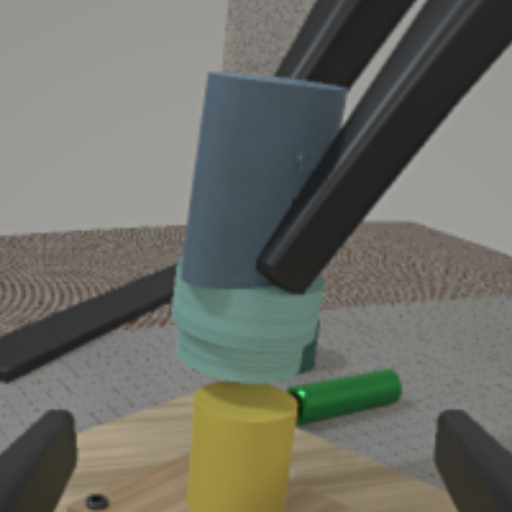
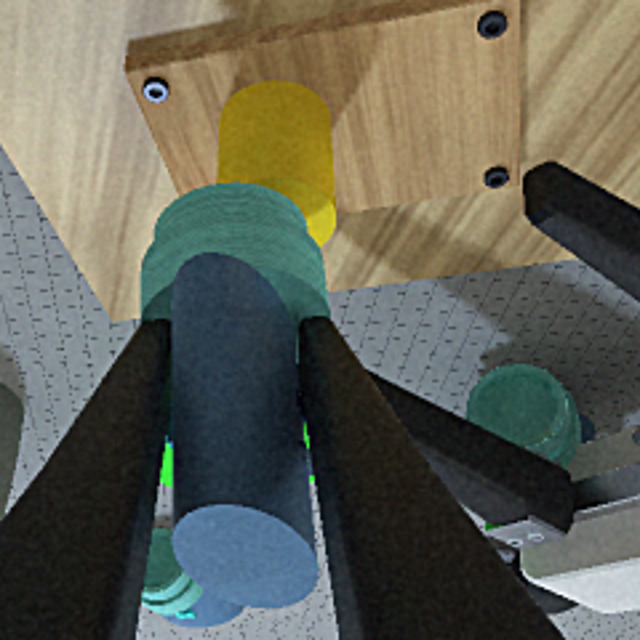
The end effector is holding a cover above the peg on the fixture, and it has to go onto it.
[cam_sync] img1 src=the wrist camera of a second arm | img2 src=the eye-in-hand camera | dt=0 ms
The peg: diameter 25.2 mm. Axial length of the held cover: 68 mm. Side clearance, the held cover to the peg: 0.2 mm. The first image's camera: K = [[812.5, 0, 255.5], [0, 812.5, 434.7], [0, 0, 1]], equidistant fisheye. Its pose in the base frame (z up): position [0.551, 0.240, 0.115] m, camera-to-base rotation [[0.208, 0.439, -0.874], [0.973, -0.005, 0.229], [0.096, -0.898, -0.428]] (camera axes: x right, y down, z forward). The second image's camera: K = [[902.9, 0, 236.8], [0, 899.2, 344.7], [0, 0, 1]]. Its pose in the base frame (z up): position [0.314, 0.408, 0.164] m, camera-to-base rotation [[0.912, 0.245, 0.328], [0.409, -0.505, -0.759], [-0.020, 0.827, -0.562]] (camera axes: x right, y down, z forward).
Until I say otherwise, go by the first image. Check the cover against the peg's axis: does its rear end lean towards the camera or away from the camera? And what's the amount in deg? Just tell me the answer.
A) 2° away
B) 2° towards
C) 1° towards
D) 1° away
B

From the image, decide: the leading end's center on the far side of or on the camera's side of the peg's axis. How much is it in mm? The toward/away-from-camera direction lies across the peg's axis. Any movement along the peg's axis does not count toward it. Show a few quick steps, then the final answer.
The first image: leading end at (238, 357), peg at (245, 400)
The second image: leading end at (230, 237), peg at (275, 221)
Let g be the gap along the axis, d the offset away from the first image's camera, and s the offset to the right in the first image
s ≈ -2.9 mm
In the first image it looks 10.3 mm out along the axis: 0.92 g + 0.39 d = 10.3
In the second image it looks -9.0 mm across the axis (right is positive): -0.77 d + 0.64 s = -9.0
Solving: g = 7.3 mm, d = 9.3 mm
=> 9.3 mm to the far side

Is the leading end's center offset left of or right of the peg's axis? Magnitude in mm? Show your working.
Leading end at (238, 357), peg at (245, 400)
Gap along the axis ≈ 7.3 mm
Pushed straight on, it lands at (235, 384)
Its miss has a component of 11.9 px left
Scale that way ≈ 4.06 px/mm
Offset = 11.9 / 4.06 = 2.9 mm
=> 2.9 mm left

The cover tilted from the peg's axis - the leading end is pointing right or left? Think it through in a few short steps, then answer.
Leading end at (238, 357)
50 mm back along its center line: (269, 158)
If it were straight, that would be at (257, 156)
The difference has a component of 12.5 px right
At about 4.37 px/mm, that's 12.5 / 4.37 = 2.9 mm
Its rear end leans asin(2.9 / 50) = 3° that way, so its leading end points left
=> left
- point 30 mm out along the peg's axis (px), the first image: (257, 279)
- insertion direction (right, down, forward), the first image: [-0.10, 0.90, 0.43]
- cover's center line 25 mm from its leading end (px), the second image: (236, 338)
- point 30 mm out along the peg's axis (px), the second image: (276, 340)
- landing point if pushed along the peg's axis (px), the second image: (231, 210)

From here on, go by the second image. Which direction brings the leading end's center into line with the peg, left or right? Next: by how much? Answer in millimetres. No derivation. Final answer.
9.1 mm right

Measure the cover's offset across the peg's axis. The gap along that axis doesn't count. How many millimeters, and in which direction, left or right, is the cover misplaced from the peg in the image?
9.1 mm, left
